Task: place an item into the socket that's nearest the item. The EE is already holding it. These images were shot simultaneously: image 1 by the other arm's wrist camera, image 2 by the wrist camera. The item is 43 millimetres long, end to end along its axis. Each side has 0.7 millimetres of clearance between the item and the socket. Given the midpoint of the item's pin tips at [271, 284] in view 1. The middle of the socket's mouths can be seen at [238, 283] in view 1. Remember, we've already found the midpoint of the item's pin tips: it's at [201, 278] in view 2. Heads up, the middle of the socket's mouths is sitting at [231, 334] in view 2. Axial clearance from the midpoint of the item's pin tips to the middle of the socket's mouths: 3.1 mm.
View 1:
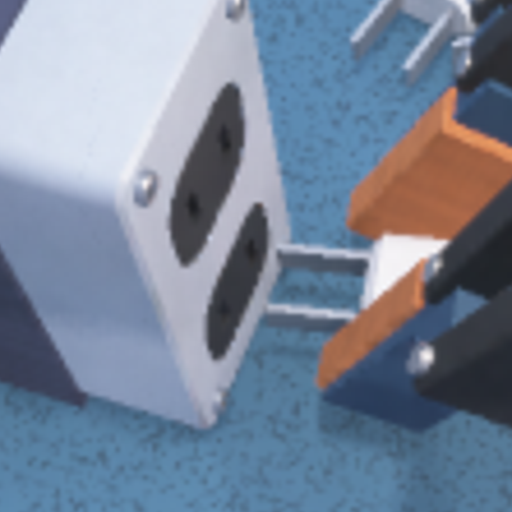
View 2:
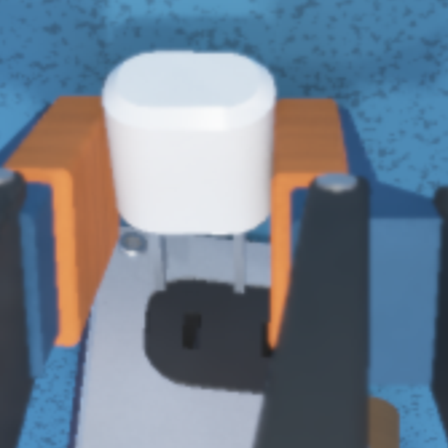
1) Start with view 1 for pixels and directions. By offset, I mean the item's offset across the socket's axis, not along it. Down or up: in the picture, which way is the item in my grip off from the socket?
up
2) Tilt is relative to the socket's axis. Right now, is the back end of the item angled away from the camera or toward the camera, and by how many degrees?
Away from the camera, 4 degrees
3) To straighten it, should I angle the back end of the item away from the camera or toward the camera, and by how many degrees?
Toward the camera, 4 degrees
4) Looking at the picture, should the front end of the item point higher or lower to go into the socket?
higher
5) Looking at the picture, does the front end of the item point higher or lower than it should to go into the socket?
lower
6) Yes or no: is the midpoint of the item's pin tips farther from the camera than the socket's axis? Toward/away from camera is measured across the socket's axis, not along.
Yes
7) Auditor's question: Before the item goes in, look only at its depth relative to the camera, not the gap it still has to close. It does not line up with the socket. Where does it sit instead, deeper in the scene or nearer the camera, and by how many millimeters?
Deeper in the scene, 9.9 mm
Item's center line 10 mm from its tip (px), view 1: [325, 290]
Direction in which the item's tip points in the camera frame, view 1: [-0.99, -0.11, 0.09]
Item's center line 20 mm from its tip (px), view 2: [195, 194]
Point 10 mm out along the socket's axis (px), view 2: [241, 296]
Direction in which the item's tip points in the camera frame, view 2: [0.00, 0.75, 0.66]
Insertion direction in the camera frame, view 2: [-0.19, 0.74, 0.64]
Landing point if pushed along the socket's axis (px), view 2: [198, 289]
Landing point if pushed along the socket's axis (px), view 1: [255, 280]
